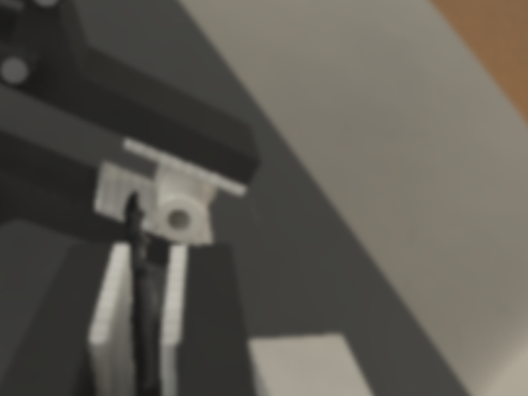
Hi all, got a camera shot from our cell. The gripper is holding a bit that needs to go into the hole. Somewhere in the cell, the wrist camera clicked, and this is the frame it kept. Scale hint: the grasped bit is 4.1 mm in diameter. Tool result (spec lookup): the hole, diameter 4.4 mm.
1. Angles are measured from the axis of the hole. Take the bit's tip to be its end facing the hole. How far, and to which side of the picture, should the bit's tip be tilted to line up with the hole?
9.7° to the right
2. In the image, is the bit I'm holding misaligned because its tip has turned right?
No
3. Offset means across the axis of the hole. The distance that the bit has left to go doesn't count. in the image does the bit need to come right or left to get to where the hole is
right
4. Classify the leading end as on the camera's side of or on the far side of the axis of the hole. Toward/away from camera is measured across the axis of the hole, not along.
camera's side
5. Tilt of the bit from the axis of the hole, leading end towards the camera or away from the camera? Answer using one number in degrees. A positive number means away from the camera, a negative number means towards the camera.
2.6
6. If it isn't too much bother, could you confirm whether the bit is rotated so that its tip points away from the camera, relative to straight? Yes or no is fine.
Yes
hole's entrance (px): [179, 220]
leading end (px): [133, 200]
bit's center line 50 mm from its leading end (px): [149, 367]
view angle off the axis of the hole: 26.6 deg
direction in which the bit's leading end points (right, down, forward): [-0.10, -0.34, 0.94]
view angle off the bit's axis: 24.5 deg
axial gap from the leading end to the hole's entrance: 0.6 mm
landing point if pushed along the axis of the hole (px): [134, 199]
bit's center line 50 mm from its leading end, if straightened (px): [79, 367]
